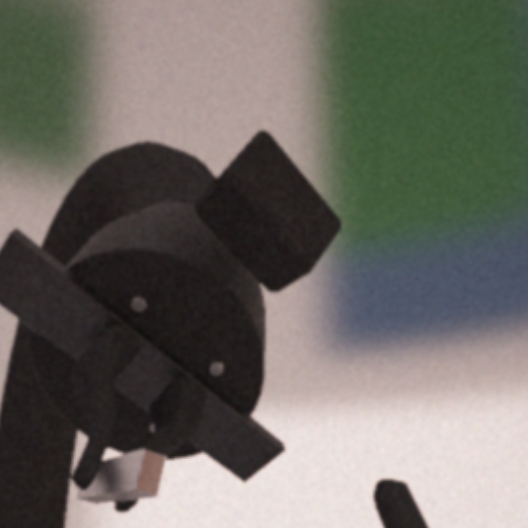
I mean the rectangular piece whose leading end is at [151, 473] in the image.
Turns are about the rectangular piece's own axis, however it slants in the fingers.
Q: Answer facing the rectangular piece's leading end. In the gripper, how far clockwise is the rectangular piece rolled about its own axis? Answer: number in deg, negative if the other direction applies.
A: -17

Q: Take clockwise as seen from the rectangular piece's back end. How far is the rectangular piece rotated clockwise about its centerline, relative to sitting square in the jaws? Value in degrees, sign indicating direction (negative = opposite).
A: 17

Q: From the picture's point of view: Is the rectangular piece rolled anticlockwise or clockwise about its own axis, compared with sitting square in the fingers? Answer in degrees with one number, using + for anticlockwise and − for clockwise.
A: 17

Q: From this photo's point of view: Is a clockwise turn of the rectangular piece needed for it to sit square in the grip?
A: Yes
